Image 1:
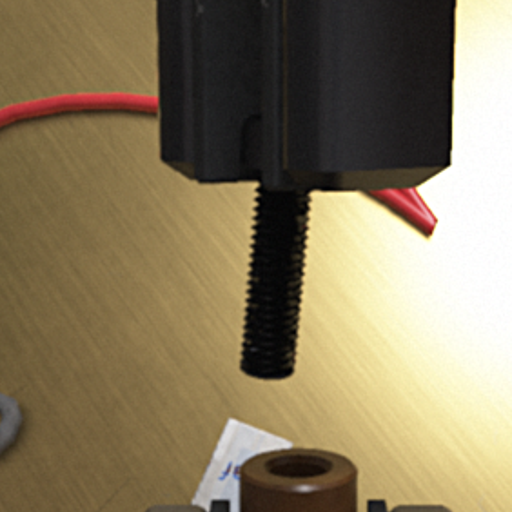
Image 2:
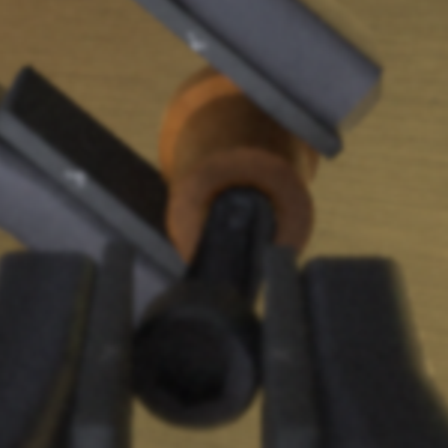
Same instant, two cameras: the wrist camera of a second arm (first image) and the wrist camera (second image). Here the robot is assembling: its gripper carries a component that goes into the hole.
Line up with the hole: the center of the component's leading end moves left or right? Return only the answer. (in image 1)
Right
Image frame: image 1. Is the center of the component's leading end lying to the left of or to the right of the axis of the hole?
Left
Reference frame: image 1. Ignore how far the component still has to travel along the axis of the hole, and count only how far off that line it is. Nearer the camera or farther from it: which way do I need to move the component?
Farther from it.
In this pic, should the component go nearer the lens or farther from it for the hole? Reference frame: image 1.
Farther
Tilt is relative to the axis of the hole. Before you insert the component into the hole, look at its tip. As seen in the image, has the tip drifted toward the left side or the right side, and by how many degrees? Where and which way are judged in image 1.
The left side, 5 degrees
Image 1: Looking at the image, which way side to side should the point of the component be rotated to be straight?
Right
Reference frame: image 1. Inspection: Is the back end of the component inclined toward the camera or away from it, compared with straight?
The back end is inclined 6° toward the camera.
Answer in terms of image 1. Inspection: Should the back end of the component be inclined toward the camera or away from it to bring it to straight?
The back end should be inclined 6° away from the camera.
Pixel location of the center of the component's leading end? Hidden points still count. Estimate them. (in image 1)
(267, 370)
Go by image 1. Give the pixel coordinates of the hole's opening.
(298, 465)
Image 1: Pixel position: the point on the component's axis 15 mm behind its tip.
(280, 231)
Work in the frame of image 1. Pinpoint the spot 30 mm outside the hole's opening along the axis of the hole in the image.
(298, 190)
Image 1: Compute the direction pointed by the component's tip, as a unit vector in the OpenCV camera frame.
[-0.10, 0.96, 0.28]
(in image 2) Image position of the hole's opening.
(241, 219)
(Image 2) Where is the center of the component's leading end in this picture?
(242, 222)
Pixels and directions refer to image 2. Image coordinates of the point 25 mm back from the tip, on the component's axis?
(194, 365)
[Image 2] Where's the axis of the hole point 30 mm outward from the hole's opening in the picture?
(248, 380)
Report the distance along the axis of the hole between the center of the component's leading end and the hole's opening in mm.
11 mm
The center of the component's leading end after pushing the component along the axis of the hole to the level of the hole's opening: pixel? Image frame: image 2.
(240, 172)
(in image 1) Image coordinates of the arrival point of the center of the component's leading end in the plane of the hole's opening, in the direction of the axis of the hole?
(267, 475)
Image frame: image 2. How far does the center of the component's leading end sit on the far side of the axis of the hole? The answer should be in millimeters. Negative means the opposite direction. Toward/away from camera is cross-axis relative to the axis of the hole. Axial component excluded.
-4
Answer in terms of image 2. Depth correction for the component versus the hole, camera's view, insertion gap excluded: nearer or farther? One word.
farther
